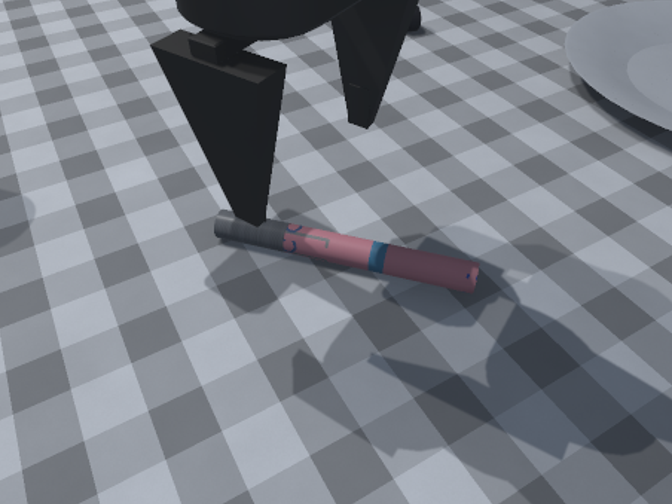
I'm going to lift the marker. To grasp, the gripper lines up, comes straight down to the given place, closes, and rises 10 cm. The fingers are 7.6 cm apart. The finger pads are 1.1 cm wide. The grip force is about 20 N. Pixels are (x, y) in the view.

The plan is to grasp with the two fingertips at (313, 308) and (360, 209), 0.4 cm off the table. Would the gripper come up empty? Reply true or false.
false
